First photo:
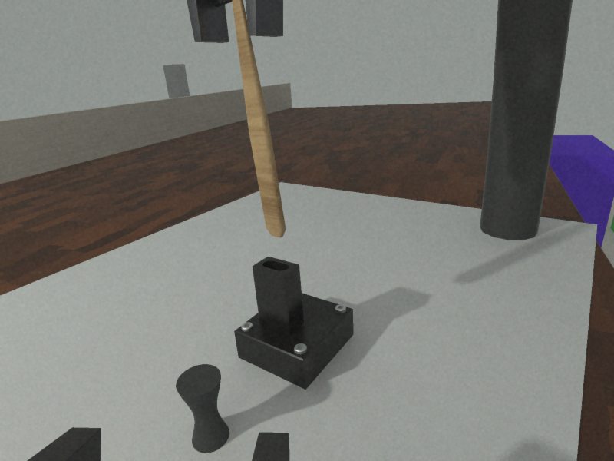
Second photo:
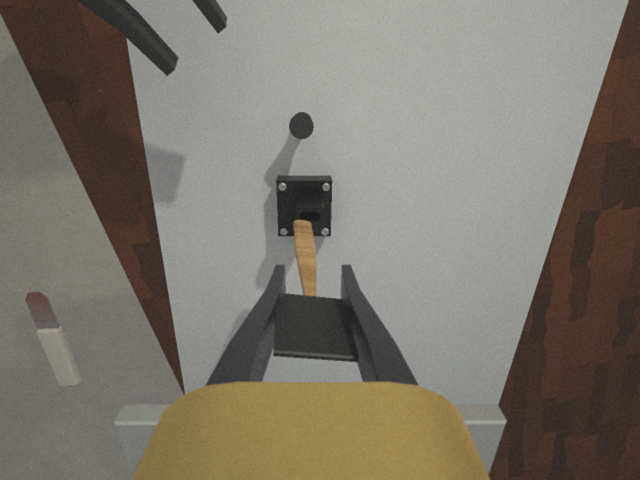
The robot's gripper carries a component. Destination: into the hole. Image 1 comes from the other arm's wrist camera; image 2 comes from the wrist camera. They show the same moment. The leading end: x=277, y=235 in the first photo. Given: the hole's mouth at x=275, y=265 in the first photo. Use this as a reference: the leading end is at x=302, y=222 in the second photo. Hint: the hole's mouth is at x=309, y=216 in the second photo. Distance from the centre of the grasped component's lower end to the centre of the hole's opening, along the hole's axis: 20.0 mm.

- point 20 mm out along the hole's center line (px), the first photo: x=272, y=232
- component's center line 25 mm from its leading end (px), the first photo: x=269, y=189
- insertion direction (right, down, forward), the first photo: [0.07, 0.92, 0.38]
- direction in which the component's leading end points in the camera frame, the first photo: [0.13, 0.92, 0.37]
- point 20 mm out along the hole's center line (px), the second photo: x=309, y=225
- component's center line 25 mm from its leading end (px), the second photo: x=303, y=233
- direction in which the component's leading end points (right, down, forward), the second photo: [-0.08, -0.37, 0.93]
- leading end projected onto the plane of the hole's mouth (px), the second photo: x=302, y=213
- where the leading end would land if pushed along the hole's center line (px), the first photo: x=280, y=270
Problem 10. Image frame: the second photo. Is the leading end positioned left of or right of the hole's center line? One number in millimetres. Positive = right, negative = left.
-5.6
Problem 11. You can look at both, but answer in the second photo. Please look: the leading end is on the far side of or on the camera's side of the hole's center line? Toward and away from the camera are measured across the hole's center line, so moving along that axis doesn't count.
camera's side
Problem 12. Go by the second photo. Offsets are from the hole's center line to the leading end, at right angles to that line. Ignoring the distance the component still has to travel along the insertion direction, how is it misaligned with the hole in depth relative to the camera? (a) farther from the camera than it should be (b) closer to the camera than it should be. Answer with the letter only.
b
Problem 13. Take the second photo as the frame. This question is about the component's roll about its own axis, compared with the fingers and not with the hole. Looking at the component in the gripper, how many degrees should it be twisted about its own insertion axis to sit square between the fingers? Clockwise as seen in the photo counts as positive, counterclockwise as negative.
-8°
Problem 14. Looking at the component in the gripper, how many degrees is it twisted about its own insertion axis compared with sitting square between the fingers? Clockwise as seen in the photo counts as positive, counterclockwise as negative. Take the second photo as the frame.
8°
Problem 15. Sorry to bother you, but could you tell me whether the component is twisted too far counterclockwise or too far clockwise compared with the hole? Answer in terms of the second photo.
Clockwise
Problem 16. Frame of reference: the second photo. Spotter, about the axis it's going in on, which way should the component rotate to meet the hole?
Counterclockwise
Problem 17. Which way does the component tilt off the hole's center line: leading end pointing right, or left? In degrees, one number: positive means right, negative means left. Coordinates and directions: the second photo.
-3
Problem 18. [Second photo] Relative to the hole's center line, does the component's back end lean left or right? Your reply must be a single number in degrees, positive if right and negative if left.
3
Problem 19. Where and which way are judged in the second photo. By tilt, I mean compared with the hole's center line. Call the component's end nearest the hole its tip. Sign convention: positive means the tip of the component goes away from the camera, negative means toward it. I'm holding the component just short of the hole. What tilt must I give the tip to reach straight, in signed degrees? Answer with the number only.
-2
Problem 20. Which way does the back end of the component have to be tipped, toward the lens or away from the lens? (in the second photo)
Away from the lens
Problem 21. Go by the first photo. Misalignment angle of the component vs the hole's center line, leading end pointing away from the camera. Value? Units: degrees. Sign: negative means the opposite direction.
0
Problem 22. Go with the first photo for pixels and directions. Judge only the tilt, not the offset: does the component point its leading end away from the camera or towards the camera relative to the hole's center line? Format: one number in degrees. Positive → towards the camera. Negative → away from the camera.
0
